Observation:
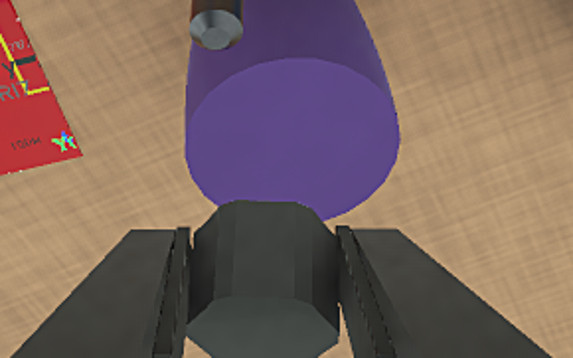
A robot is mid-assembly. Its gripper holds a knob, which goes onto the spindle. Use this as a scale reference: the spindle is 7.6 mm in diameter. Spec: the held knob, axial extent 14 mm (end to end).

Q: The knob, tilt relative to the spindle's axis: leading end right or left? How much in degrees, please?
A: 1° right
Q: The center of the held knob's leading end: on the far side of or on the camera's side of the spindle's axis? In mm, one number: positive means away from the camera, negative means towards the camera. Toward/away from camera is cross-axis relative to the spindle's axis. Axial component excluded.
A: 10
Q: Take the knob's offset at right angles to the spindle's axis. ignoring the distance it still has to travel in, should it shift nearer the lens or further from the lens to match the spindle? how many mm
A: nearer the lens, 10 mm
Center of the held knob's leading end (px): (265, 239)
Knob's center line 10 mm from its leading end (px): (262, 306)
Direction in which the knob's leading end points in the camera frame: [0.06, -0.77, 0.64]
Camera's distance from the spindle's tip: 14.6 cm
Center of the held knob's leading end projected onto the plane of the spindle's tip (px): (266, 89)
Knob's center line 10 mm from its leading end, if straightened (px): (265, 304)
